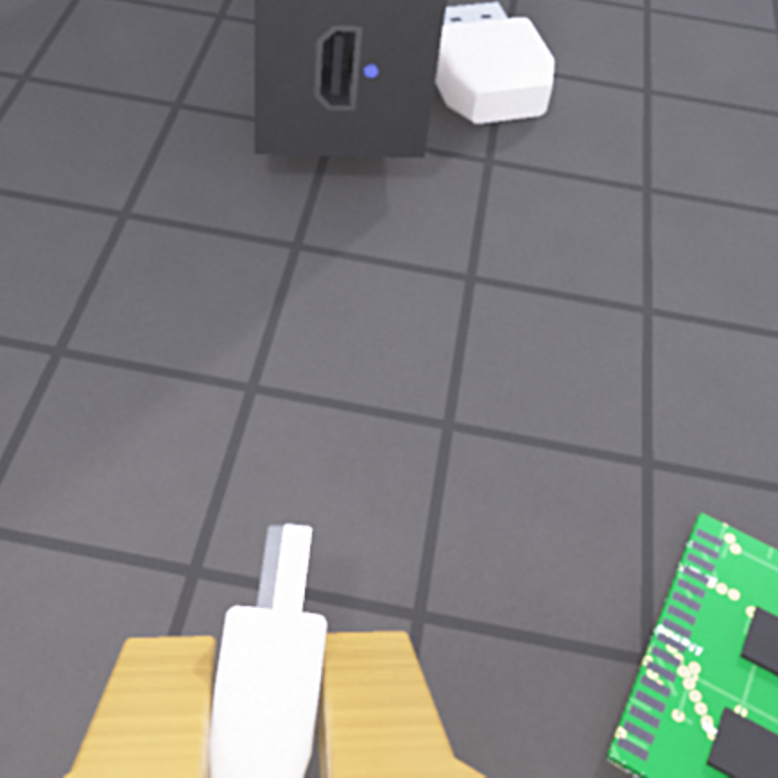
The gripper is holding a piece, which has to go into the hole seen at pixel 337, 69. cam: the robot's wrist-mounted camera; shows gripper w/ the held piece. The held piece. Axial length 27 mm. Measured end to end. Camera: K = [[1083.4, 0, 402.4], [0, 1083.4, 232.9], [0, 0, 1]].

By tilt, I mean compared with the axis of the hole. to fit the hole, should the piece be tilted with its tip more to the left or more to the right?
left
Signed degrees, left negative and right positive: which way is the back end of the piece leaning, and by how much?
-8.1°
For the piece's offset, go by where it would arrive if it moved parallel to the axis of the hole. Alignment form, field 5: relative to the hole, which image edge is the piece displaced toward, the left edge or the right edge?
Left edge
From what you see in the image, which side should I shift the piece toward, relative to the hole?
The right
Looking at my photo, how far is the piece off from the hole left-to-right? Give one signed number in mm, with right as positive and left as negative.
-7.1 mm
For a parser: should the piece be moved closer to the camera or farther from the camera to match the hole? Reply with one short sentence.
It should be moved closer to the camera.
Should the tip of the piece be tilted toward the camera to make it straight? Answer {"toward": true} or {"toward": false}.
{"toward": false}
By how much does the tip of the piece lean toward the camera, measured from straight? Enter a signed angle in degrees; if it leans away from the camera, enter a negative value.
18.1°
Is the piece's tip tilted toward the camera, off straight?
Yes.
